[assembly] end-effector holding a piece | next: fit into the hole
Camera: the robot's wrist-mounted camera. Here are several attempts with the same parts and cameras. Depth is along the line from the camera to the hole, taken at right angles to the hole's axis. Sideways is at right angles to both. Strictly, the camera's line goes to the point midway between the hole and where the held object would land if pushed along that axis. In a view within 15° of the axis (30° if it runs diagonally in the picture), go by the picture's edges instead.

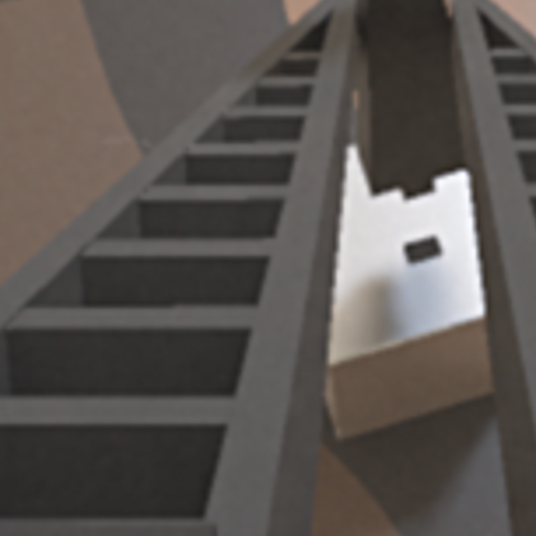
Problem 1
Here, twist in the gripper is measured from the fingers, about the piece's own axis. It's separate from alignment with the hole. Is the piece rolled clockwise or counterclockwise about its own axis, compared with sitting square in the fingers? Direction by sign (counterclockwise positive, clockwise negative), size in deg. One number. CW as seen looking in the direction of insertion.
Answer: 16
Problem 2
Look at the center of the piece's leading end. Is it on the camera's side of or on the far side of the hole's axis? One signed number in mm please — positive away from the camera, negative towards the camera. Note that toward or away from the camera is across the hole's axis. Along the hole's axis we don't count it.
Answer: 2.6
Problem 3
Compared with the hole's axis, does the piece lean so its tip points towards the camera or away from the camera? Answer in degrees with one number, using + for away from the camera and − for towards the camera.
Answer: 1
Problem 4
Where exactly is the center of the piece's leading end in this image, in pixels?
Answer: (417, 188)
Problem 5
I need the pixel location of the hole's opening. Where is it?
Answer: (422, 249)
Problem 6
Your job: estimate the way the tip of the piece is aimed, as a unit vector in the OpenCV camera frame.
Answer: [0.08, 0.53, 0.84]

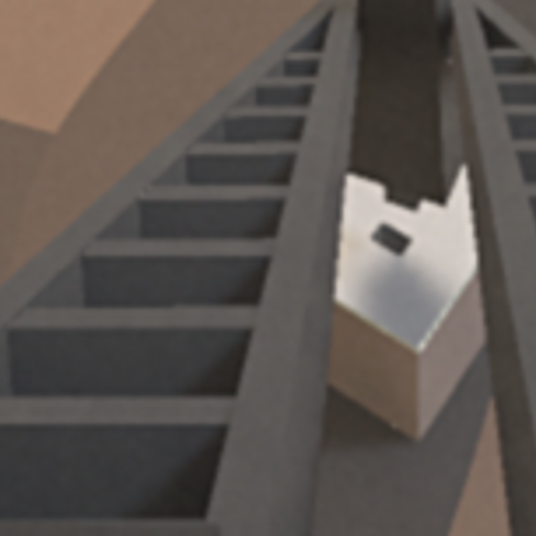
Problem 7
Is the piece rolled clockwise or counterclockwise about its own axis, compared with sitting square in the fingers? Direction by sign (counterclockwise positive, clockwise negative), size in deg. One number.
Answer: -22
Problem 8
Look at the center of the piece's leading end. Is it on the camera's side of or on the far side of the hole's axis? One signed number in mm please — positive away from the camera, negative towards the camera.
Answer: 0.6
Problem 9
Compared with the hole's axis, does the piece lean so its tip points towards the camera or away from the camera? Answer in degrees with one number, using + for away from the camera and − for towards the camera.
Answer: 1
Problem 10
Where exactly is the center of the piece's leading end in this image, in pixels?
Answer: (404, 198)
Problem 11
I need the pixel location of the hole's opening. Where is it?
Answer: (391, 239)
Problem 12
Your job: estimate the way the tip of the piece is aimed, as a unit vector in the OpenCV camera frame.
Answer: [0.04, 0.57, 0.82]

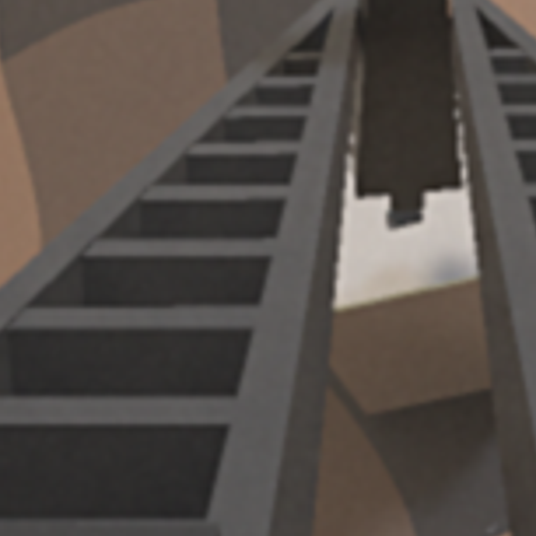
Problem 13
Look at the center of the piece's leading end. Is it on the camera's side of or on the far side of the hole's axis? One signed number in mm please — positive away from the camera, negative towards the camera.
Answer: -3.9
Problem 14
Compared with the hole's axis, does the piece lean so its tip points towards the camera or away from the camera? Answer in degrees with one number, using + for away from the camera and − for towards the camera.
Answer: 8
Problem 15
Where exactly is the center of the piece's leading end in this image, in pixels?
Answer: (407, 202)
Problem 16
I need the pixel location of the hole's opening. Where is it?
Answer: (404, 216)
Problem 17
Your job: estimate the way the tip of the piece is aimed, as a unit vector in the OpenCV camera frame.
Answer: [0.05, 0.58, 0.81]

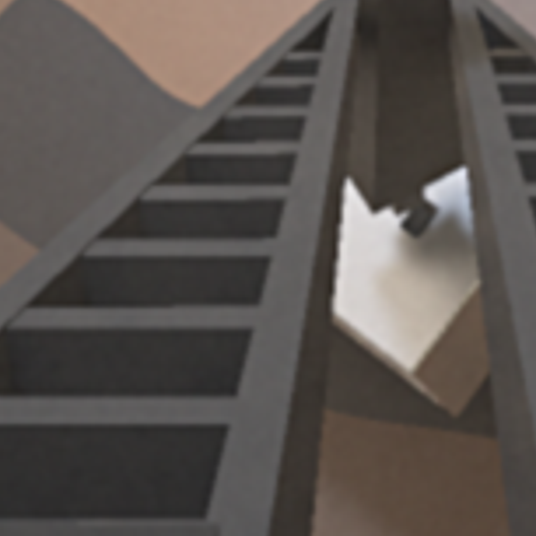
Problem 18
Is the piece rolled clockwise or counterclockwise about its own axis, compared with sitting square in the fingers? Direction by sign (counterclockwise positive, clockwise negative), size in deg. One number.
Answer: 31
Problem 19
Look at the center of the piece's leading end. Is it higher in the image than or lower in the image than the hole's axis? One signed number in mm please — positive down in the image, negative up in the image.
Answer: -0.8
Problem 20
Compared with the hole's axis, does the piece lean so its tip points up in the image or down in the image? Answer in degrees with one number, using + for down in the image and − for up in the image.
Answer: 11
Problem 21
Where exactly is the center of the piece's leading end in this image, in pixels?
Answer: (406, 202)
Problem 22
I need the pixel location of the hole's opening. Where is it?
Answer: (419, 217)
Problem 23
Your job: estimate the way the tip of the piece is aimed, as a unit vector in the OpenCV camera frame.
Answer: [0.05, 0.58, 0.81]

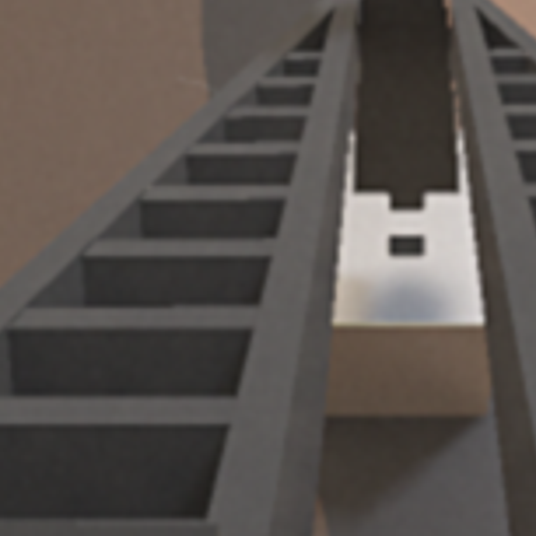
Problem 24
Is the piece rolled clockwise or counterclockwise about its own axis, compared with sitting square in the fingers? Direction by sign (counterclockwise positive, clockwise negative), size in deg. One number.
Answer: 0
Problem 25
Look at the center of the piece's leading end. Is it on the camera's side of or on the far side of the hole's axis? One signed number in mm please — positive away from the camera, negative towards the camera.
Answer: 0.1
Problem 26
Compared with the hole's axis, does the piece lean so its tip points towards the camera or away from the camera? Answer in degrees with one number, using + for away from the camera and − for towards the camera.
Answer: 0
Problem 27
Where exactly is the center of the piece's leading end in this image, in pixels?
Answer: (406, 202)
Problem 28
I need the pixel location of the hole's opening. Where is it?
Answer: (407, 245)
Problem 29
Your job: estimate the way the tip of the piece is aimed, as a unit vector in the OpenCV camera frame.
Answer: [0.05, 0.58, 0.81]

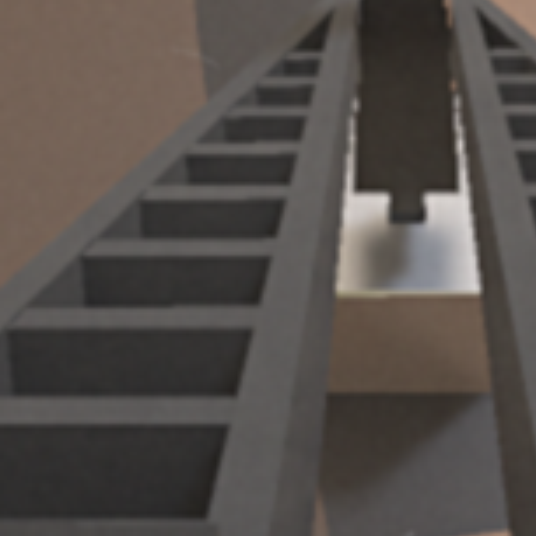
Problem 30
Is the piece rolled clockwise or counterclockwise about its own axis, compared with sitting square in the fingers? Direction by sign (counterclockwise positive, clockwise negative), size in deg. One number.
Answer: 0
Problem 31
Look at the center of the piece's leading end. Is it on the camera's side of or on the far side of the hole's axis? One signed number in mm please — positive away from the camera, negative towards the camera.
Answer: 0.0
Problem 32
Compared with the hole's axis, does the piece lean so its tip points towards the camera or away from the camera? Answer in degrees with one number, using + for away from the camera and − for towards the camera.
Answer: 0
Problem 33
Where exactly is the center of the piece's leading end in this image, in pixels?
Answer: (406, 202)
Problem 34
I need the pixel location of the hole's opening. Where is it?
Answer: (406, 212)
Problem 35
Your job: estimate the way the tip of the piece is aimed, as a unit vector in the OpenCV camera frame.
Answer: [0.05, 0.58, 0.81]

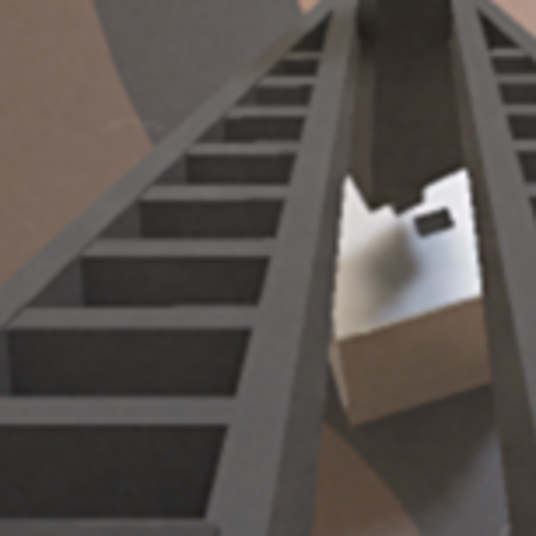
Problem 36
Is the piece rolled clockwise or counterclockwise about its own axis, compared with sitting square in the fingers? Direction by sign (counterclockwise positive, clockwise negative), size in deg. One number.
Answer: 27
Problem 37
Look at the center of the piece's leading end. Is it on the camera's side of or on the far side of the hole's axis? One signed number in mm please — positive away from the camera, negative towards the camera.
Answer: 0.7
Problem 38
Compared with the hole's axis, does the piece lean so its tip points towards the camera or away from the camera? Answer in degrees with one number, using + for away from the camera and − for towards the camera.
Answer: -1
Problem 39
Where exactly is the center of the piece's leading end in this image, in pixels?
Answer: (406, 202)
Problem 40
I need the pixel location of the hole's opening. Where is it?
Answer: (433, 222)
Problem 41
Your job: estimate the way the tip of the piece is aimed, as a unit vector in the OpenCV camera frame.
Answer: [0.05, 0.58, 0.81]

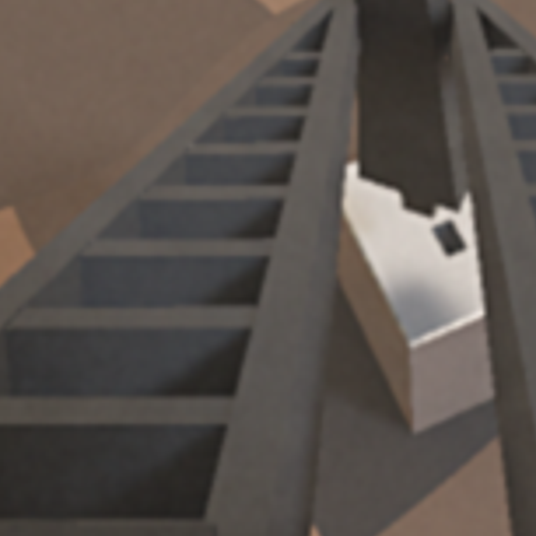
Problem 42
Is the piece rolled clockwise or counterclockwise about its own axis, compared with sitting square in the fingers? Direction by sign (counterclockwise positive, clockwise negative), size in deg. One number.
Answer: -24
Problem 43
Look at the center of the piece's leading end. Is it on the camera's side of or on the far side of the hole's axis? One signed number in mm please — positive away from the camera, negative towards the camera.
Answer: -1.6
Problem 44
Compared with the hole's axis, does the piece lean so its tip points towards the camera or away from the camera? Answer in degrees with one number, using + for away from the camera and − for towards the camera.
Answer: -1
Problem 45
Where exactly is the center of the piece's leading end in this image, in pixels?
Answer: (421, 206)
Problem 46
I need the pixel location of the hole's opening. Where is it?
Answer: (449, 238)
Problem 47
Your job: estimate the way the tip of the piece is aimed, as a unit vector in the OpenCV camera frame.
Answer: [0.10, 0.60, 0.80]
